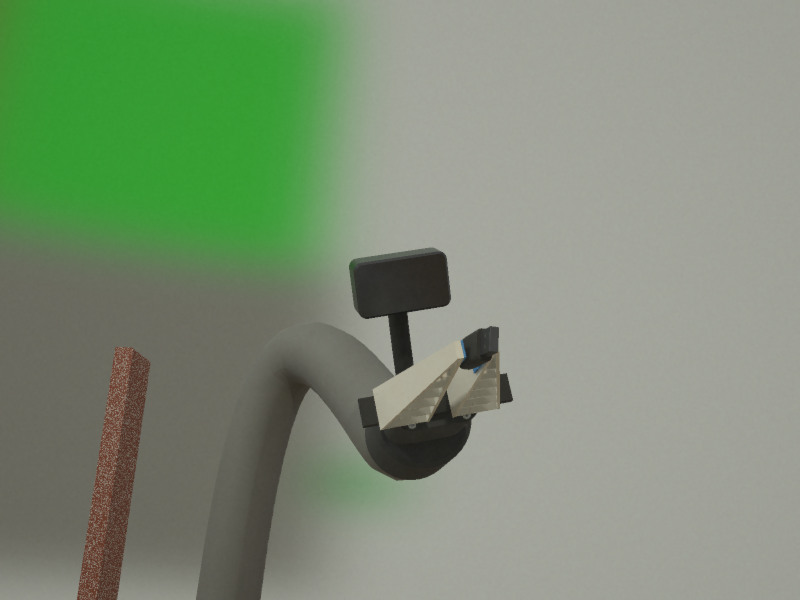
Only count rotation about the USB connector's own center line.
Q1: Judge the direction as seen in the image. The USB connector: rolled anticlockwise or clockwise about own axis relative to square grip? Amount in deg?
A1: 15° clockwise
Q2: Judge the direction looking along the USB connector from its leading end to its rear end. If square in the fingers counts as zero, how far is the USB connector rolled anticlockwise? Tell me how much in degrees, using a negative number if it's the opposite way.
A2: -15
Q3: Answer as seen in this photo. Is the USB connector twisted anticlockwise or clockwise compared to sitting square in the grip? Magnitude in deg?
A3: 15° clockwise
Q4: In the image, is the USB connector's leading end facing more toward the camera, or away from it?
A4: toward
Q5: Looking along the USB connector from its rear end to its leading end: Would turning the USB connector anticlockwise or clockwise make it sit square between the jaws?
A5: clockwise
